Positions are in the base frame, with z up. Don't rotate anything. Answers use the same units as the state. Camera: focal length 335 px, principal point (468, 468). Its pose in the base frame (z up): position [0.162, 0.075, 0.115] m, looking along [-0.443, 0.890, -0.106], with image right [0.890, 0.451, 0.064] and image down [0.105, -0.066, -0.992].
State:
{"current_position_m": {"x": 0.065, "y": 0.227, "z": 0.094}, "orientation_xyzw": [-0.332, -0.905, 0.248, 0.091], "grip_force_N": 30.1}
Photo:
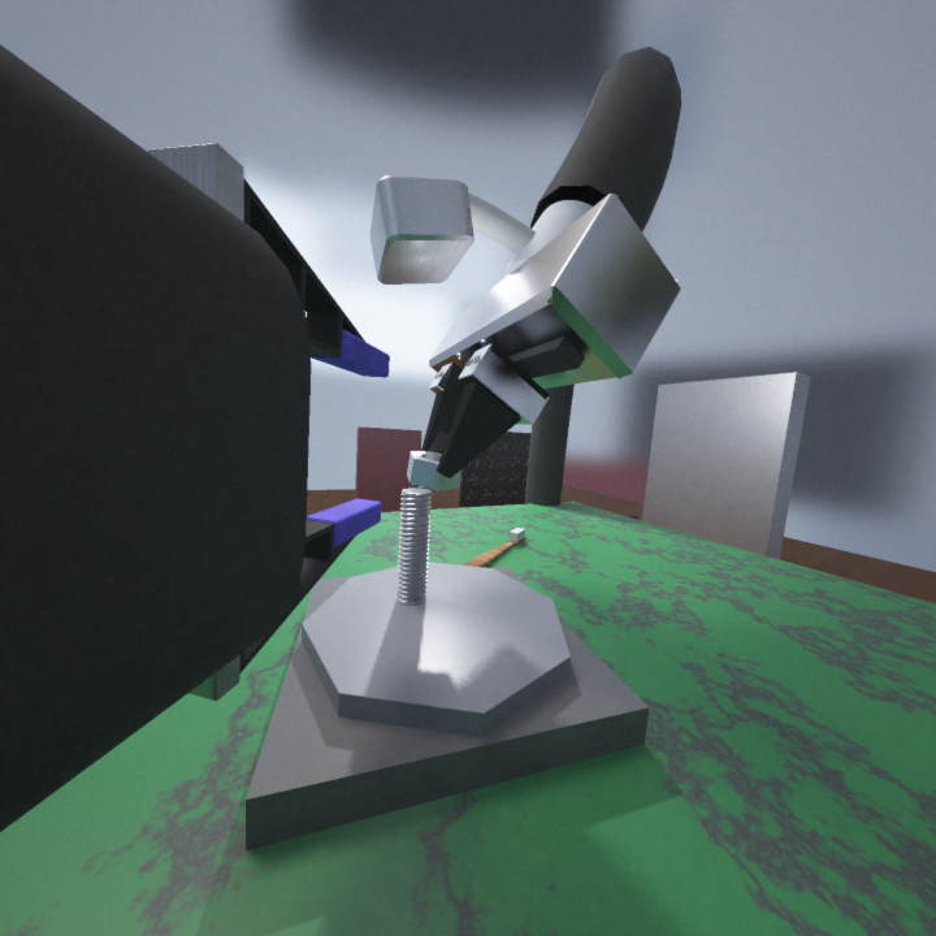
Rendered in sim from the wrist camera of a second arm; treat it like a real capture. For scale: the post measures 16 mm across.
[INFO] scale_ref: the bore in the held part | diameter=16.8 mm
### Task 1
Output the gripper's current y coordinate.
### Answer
0.227 m
